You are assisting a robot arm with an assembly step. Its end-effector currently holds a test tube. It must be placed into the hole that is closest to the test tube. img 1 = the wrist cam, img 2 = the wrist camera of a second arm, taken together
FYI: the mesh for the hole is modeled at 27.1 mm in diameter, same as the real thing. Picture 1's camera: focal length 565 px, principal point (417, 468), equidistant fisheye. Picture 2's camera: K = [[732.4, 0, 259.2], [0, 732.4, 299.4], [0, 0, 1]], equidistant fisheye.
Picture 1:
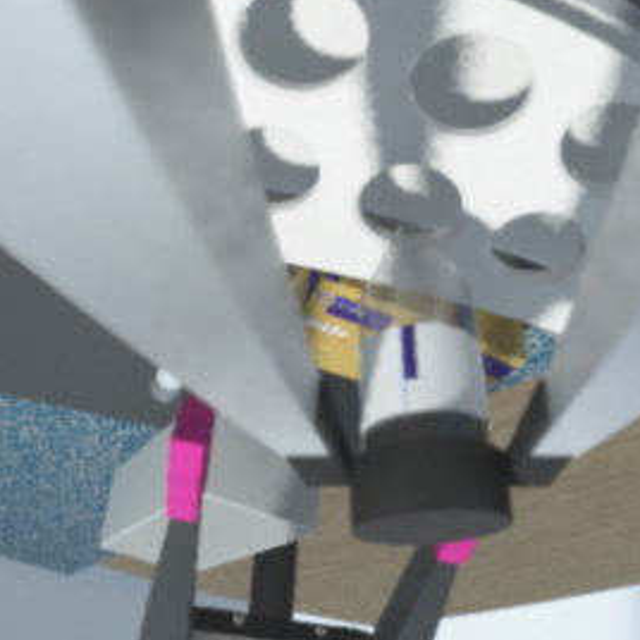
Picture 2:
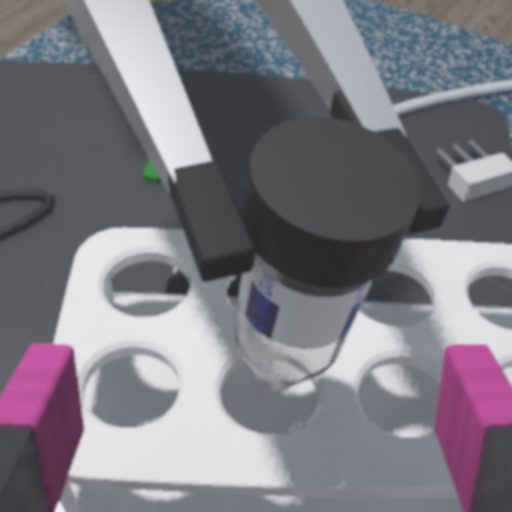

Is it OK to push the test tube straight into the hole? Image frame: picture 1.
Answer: Not yet. Tilt the test tube's tail end 3.7° to the left and 6.6° toward the viewer, pivoting on its leading end. Move the test tube 0.0017 m toward the viewer. Then push it straight in.
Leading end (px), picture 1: (410, 229)
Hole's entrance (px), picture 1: (410, 210)
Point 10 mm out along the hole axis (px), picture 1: (410, 235)
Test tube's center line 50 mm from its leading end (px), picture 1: (423, 407)
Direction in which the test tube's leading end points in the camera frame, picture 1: [-0.06, -0.95, 0.31]
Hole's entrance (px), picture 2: (269, 388)
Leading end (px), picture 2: (273, 381)
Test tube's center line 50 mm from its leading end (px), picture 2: (309, 263)
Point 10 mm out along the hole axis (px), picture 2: (271, 367)
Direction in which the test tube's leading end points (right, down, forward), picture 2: [-0.14, 0.58, 0.80]
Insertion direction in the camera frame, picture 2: [-0.04, 0.66, 0.75]
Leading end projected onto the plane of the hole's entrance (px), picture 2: (272, 393)
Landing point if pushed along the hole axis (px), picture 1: (411, 215)
